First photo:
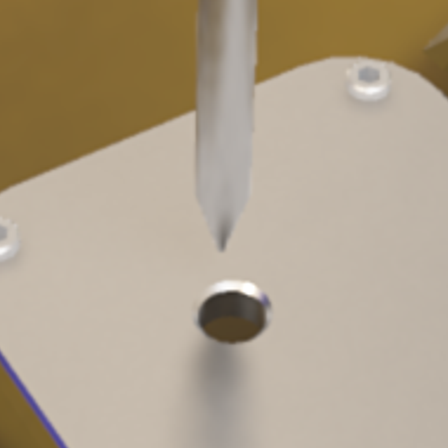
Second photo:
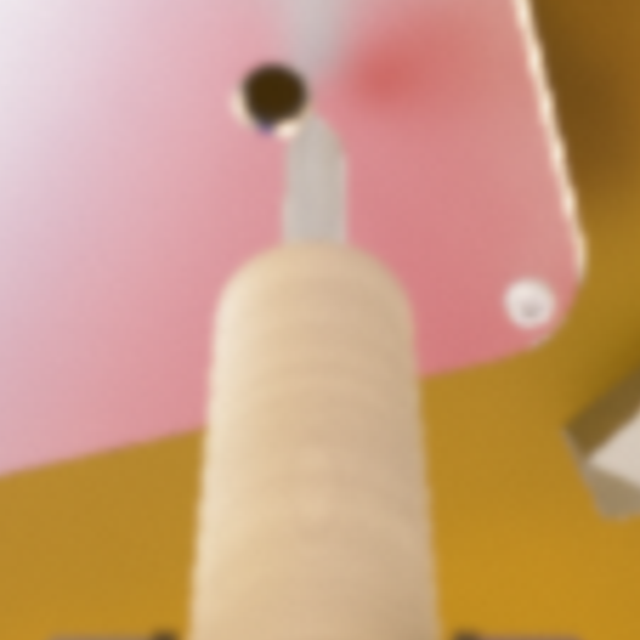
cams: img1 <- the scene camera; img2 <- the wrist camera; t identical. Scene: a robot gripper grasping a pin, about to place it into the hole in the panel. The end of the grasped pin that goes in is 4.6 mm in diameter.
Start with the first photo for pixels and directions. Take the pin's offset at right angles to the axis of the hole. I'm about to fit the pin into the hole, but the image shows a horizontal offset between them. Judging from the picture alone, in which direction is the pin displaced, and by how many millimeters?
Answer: Left, 1.1 mm.
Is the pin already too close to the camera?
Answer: No
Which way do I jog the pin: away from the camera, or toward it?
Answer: toward
